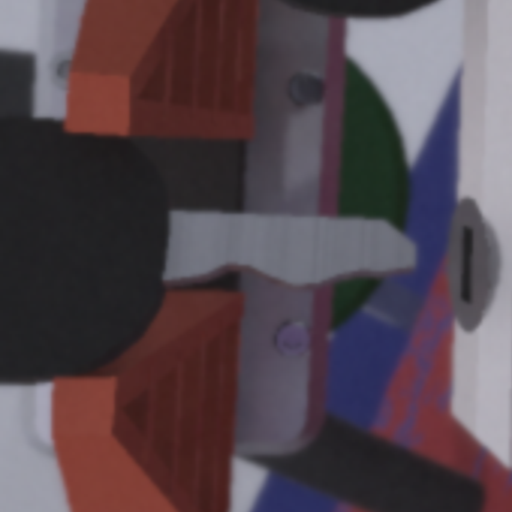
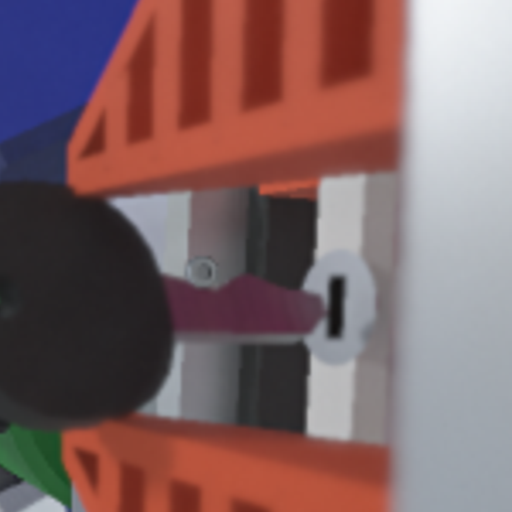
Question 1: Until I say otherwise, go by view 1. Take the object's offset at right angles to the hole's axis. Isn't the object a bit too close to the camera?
No
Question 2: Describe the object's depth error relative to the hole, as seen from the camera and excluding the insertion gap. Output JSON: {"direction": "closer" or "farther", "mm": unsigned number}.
{"direction": "farther", "mm": 2.2}
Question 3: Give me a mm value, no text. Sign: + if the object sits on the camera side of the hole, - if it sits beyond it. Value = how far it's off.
-2.2
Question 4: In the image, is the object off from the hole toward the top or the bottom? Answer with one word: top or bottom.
top
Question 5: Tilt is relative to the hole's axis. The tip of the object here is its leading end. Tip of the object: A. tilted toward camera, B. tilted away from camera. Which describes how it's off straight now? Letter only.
A
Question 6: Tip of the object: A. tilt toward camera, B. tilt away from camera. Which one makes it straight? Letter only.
B
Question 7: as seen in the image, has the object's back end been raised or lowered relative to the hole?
it's been raised.
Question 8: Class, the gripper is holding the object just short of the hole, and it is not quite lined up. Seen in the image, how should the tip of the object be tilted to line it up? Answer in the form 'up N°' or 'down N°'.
up 3°
